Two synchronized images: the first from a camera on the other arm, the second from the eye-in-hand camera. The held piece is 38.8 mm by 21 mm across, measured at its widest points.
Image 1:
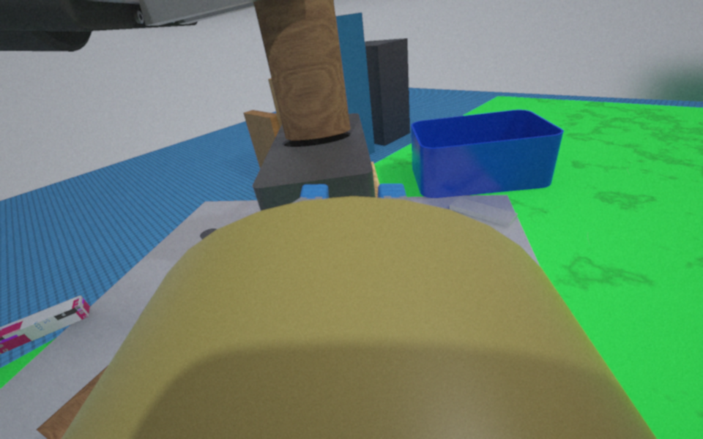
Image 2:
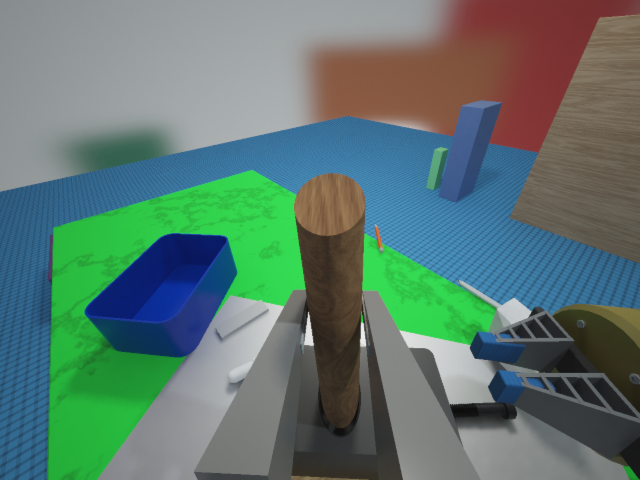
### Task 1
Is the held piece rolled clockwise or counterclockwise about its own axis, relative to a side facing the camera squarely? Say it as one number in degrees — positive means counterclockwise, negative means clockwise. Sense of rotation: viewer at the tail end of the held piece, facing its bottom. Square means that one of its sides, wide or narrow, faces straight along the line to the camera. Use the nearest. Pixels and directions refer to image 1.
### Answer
-6
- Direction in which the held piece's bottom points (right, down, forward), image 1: [0.13, 0.85, 0.50]
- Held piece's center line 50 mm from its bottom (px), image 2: x=336, y=332
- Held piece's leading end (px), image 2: x=339, y=387
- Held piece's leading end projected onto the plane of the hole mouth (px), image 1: x=318, y=138
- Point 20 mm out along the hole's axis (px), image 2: x=339, y=374
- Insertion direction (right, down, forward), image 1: [0.13, 0.84, 0.54]
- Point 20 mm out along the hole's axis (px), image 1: x=309, y=104
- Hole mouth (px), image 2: x=339, y=392
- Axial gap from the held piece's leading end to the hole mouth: 3.2 mm
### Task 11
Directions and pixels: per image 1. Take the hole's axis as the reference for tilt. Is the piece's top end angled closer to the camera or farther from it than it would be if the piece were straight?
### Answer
It's angled farther from the camera.
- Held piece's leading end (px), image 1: x=317, y=133
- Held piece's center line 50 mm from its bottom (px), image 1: x=300, y=36
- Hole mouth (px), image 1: x=316, y=138
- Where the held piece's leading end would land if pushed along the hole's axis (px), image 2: x=339, y=389
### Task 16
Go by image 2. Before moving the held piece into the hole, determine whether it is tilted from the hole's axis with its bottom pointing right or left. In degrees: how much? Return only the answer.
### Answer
Right, 2 degrees
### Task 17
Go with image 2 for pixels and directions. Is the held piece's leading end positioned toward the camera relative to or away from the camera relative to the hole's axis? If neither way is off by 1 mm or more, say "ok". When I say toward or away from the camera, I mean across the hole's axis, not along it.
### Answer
Away
